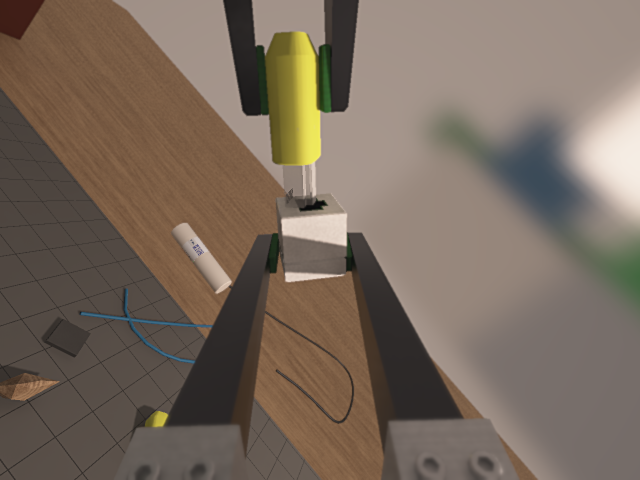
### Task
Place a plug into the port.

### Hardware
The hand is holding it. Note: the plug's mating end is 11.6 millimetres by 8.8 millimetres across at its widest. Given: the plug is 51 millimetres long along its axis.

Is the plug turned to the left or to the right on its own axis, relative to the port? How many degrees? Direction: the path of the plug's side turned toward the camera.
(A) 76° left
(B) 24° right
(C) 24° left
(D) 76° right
C
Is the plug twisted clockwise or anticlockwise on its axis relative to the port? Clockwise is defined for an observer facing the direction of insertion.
Clockwise
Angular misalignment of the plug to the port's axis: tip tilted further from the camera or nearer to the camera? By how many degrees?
0°
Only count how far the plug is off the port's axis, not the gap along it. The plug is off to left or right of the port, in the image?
Left
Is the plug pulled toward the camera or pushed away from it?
pushed
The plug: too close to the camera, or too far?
Too far
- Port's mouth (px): (308, 204)
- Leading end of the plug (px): (299, 202)
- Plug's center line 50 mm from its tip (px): (291, 39)
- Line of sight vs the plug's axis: 71°
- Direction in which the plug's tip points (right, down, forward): [0.03, 0.91, 0.41]
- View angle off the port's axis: 71°
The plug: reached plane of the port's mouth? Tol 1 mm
Yes
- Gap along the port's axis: 0 mm
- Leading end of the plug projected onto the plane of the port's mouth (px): (299, 202)
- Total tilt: 0°
